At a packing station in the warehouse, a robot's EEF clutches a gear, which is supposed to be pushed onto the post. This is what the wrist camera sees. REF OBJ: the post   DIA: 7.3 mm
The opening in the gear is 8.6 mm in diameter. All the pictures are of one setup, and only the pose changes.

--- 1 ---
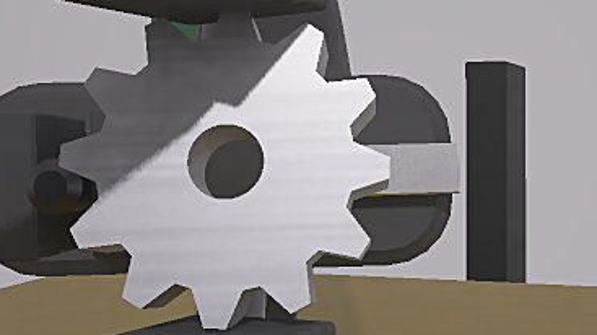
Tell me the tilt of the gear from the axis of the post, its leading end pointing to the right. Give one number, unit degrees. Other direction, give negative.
0.0

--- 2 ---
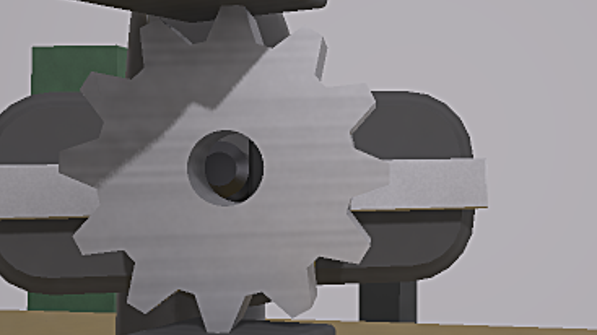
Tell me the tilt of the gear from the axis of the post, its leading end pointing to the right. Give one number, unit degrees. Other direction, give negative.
7.4

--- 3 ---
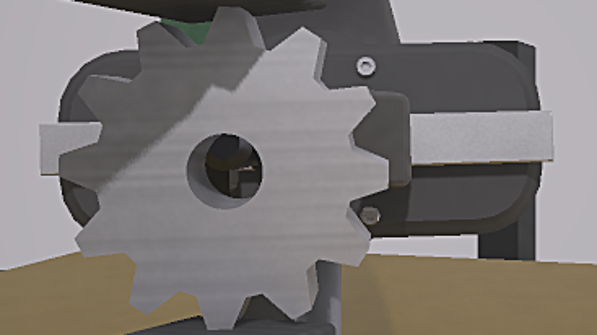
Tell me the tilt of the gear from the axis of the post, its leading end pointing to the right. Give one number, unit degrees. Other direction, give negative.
0.5

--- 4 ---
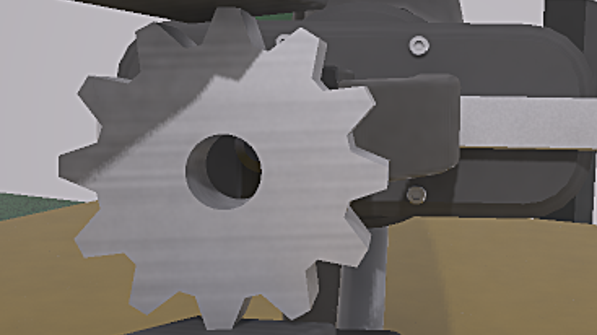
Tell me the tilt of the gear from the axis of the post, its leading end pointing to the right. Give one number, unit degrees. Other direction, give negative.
-2.4

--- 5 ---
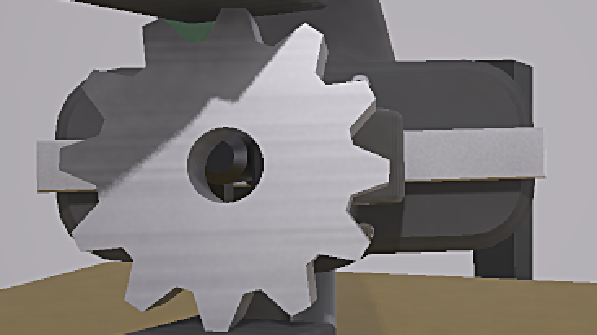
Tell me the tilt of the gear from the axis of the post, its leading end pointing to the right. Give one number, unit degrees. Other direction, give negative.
0.2

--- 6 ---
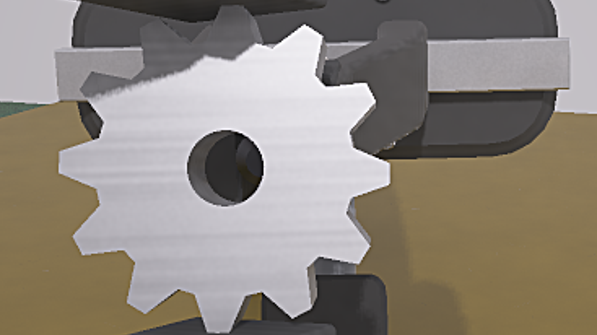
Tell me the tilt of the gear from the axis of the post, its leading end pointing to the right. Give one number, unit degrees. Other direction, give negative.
0.0

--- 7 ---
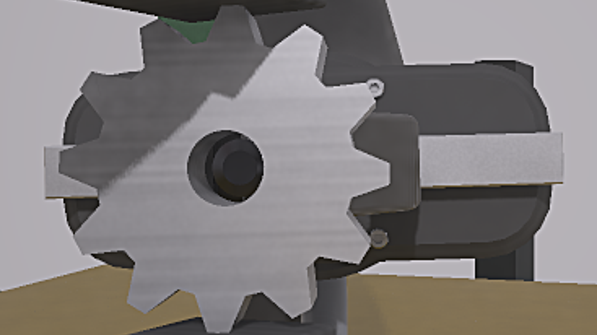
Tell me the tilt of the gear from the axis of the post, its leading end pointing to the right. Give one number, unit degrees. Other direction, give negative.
0.0

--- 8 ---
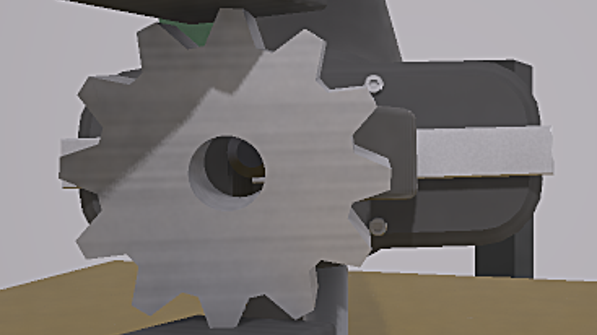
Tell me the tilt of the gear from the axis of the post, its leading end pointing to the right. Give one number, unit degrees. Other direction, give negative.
-1.1
